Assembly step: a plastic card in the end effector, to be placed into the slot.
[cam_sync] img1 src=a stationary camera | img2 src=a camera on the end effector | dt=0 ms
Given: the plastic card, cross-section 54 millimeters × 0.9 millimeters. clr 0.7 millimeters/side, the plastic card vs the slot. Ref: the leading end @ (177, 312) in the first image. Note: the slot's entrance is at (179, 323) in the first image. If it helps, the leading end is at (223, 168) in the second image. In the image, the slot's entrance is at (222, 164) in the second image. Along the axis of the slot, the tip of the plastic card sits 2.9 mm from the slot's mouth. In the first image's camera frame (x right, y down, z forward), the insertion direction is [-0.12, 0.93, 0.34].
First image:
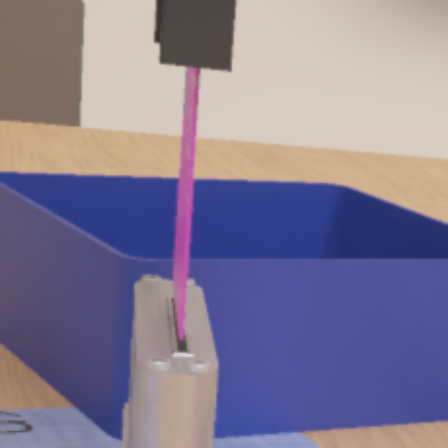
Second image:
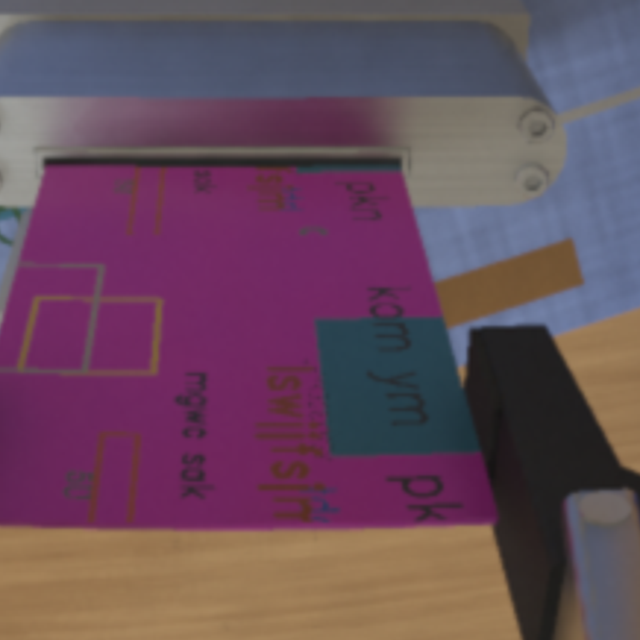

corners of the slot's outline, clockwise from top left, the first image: (171, 297), (180, 298), (188, 352), (178, 352)
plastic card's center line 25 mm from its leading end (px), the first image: (183, 212)
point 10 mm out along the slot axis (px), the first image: (181, 284)
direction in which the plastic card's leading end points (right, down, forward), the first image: [-0.12, 0.93, 0.34]
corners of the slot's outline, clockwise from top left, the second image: (43, 156), (402, 156), (401, 170), (43, 170)
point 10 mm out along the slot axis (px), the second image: (222, 192)
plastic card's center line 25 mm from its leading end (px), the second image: (223, 244)
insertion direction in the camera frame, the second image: [0.00, -0.30, 0.95]
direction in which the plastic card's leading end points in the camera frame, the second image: [0.00, -0.30, 0.95]
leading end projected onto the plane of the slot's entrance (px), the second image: (223, 161)
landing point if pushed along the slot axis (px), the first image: (176, 323)
